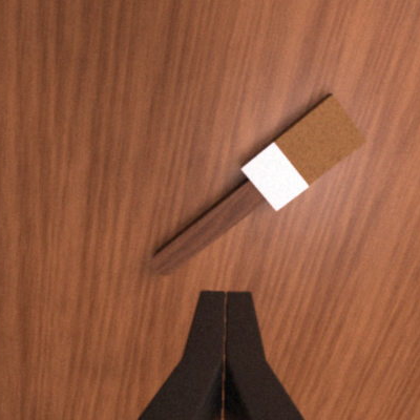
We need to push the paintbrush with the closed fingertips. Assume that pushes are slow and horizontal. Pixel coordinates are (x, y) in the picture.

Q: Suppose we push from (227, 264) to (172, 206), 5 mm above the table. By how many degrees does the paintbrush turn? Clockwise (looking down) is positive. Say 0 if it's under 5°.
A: 28
